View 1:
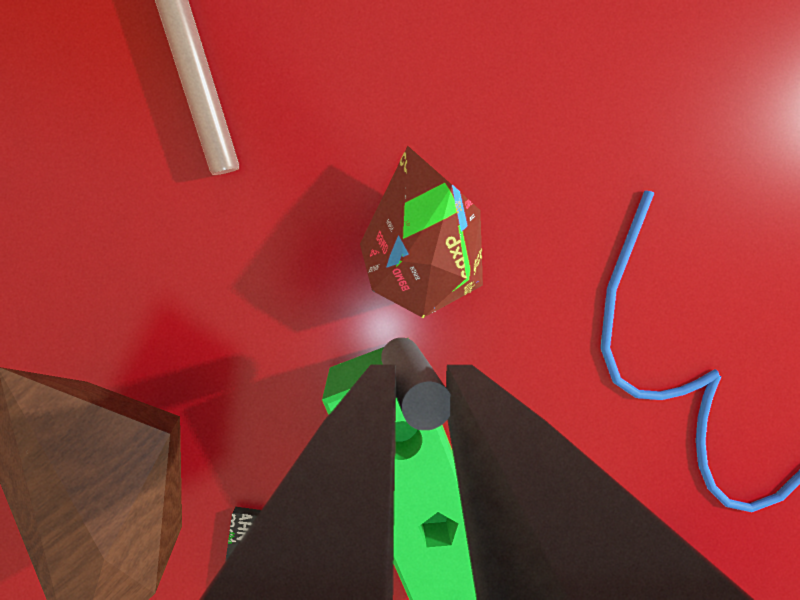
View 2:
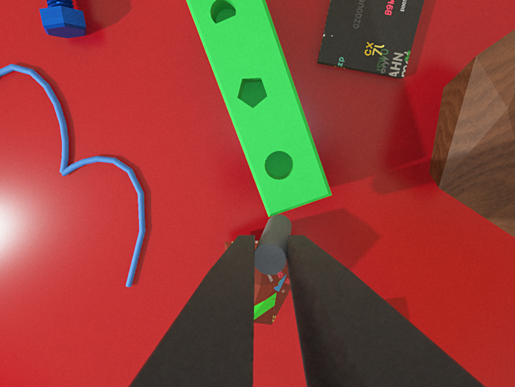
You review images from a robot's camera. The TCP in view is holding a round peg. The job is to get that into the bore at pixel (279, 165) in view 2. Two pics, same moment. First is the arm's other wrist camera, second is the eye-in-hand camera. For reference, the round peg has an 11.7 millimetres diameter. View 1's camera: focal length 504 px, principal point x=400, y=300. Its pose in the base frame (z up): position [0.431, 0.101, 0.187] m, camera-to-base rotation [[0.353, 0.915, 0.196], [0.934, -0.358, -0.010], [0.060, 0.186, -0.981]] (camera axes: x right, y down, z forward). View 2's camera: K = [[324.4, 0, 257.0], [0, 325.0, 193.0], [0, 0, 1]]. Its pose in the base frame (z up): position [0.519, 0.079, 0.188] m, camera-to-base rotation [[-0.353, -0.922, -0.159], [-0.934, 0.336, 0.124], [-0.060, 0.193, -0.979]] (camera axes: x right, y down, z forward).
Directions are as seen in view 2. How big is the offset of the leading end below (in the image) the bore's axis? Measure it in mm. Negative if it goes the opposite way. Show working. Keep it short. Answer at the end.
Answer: Leading end at x=279, y=226, bore at x=279, y=165
Gap along the axis ≈ 1.8 mm
Pushed straight in, it lands at x=279, y=225
Its miss has a component of 59.9 px toward the bottom of the picture
Scale that way ≈ 2.11 px/mm
Offset = 59.9 / 2.11 = 28.4 mm
=> 28.4
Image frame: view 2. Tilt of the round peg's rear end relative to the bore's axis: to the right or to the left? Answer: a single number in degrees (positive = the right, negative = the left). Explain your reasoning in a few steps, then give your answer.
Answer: Leading end at x=279, y=226
30 mm back along its center line: x=272, y=249
If it were straight, that would be at x=279, y=249
The difference has a component of 7.4 px to the left
At about 2.66 px/mm, that's 7.4 / 2.66 = 2.8 mm
Its rear end leans asin(2.8 / 30) = 5° that way, so its leading end points to the right
=> -5
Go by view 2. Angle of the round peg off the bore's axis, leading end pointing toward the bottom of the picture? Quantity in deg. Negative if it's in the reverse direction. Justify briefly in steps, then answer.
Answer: Leading end at x=279, y=226
30 mm back along its center line: x=272, y=249
If it were straight, that would be at x=279, y=249
The difference has a component of 0.4 px toward the bottom of the picture
At about 2.52 px/mm, that's 0.4 / 2.52 = 0.2 mm
Its rear end leans asin(0.2 / 30) = 0° that way
=> 0
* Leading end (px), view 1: x=400, y=356
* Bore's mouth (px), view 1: x=401, y=440
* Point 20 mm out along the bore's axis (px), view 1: x=406, y=474
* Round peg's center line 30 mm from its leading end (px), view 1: x=419, y=391
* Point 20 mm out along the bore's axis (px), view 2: x=279, y=170
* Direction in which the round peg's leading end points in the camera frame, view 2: [0.15, -0.20, 0.97]
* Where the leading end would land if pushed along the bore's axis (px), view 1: x=400, y=354
